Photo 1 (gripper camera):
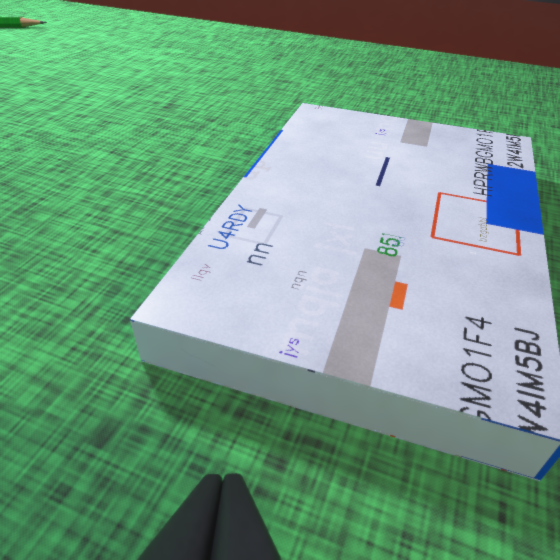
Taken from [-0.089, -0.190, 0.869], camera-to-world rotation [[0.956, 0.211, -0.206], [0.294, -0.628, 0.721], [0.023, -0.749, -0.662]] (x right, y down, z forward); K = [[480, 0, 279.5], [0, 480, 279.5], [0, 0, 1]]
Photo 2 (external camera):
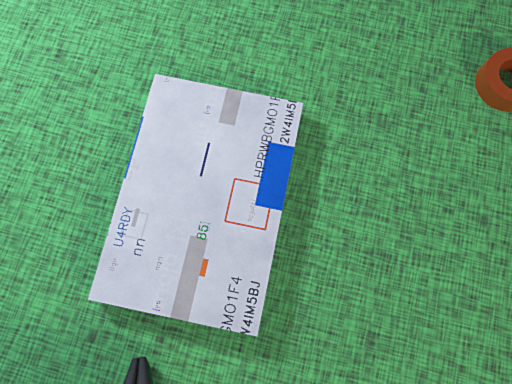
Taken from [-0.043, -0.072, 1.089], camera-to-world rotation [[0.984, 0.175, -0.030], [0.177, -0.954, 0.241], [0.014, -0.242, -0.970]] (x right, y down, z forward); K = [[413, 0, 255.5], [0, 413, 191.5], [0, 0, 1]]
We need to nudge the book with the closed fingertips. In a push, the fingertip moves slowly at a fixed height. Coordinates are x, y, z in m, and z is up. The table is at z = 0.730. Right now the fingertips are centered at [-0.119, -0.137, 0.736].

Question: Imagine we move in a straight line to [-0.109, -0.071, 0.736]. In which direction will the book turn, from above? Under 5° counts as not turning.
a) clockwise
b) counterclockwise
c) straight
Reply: c

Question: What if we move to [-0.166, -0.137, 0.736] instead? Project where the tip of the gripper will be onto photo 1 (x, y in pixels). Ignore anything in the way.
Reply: [76, 448]
